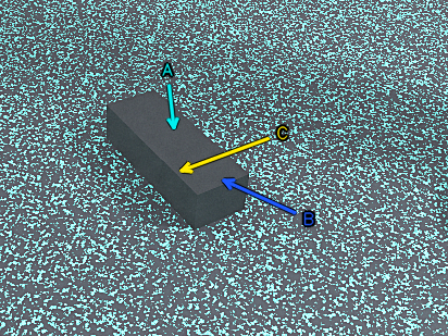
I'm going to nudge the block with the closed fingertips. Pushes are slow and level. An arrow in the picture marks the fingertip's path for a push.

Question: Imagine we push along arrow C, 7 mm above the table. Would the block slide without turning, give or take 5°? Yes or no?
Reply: No
